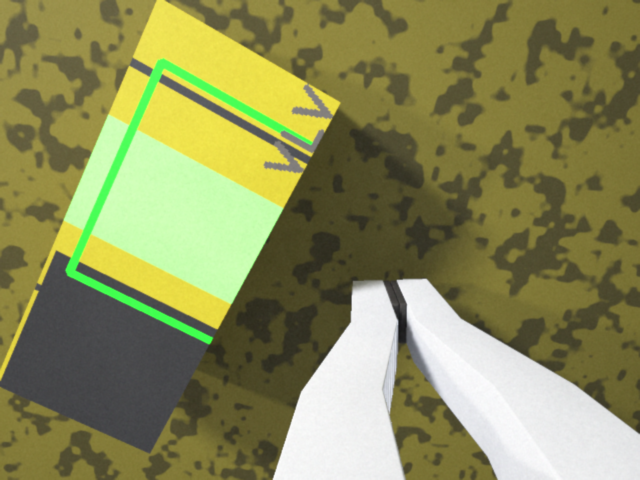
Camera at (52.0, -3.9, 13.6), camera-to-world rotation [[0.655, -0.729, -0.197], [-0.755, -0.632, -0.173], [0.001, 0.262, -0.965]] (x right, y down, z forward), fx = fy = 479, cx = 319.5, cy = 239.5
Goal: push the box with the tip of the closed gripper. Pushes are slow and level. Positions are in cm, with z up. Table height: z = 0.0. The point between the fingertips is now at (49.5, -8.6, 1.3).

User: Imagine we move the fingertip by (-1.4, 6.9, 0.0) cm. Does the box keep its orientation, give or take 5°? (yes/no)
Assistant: no
